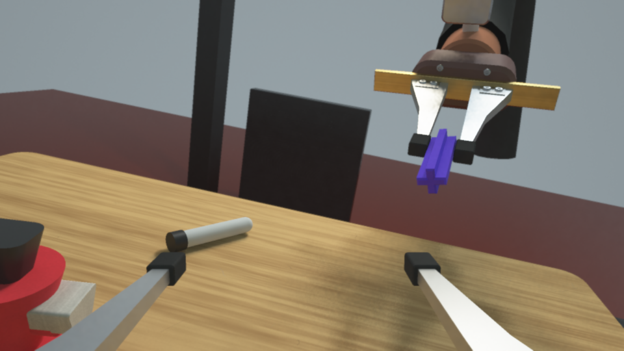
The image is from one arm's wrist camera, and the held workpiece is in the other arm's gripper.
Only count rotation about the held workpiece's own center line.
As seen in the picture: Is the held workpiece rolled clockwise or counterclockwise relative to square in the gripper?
Counterclockwise
